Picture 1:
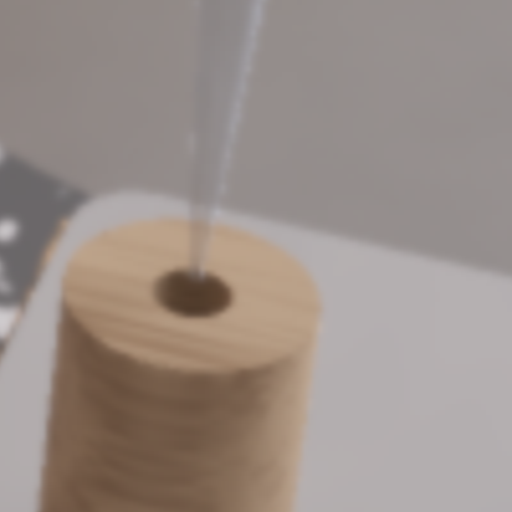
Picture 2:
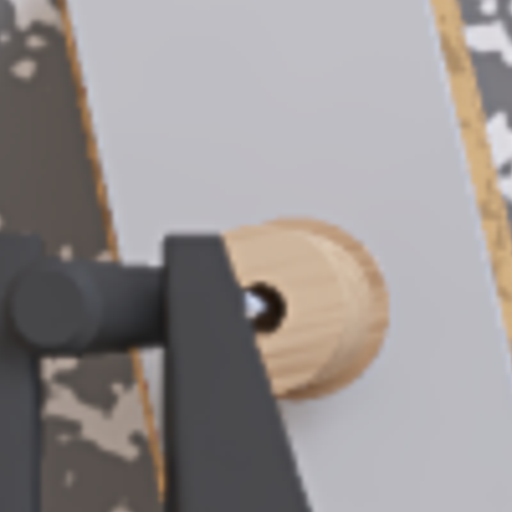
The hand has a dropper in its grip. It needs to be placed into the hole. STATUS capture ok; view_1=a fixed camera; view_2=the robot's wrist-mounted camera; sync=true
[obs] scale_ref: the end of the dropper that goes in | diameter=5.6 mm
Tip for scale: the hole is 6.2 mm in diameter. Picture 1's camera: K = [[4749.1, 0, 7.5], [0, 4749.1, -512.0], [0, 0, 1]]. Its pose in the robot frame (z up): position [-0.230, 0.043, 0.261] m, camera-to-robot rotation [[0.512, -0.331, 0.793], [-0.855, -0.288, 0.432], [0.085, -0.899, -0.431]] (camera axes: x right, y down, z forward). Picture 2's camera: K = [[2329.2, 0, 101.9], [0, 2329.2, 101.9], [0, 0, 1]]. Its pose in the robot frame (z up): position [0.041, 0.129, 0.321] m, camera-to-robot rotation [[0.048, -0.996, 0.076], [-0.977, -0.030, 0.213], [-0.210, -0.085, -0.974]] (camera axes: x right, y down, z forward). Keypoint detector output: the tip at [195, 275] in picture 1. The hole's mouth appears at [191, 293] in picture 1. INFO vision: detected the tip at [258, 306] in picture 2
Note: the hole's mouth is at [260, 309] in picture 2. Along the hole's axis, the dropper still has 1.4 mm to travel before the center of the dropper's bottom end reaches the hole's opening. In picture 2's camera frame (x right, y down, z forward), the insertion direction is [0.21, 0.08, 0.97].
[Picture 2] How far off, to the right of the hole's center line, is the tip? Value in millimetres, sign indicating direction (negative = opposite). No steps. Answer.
0
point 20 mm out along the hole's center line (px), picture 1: [219, 66]
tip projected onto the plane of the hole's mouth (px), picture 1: [193, 291]
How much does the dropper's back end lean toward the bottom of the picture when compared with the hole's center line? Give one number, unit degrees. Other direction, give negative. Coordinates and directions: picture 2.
0
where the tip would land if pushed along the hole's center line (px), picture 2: [260, 306]
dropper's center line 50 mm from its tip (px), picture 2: [181, 307]
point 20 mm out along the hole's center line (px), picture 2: [233, 309]
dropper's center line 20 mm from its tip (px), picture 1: [223, 49]
